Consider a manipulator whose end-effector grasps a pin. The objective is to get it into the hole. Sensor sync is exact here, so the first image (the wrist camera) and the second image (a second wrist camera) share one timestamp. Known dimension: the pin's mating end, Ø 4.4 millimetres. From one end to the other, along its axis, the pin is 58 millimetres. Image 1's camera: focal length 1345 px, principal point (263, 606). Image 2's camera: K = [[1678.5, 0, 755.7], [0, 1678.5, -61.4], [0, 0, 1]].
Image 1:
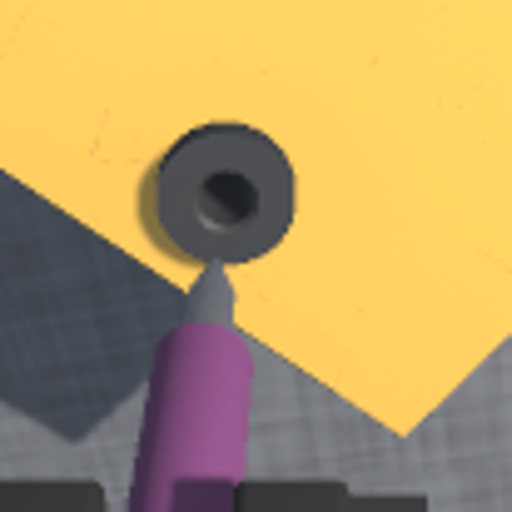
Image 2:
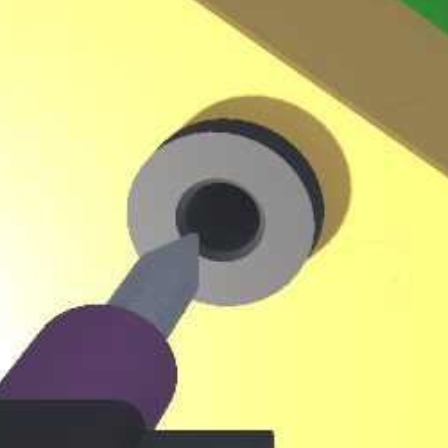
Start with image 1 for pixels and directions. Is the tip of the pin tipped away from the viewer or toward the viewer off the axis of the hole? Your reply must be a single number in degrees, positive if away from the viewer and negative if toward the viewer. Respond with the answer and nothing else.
0
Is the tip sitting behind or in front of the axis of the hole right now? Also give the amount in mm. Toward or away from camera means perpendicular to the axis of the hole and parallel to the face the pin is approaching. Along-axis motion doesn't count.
2.2 mm behind
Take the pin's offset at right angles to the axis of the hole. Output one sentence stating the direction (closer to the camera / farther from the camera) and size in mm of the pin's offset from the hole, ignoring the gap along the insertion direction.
The pin is 2.2 mm farther from the camera.
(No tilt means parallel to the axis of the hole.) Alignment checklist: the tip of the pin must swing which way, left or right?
left
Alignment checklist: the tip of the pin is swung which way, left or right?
right
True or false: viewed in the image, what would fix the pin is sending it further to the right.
True
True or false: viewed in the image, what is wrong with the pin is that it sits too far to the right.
False
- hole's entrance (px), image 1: (225, 202)
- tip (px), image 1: (216, 261)
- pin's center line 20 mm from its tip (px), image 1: (201, 375)
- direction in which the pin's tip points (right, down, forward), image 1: [0.04, -0.67, 0.74]
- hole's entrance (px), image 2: (220, 220)
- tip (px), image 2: (194, 237)
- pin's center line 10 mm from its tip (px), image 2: (149, 303)
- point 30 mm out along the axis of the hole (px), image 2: (56, 433)
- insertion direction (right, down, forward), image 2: [0.00, -0.24, 0.97]
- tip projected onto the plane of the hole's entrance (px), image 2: (228, 193)
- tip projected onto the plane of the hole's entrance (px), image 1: (218, 222)
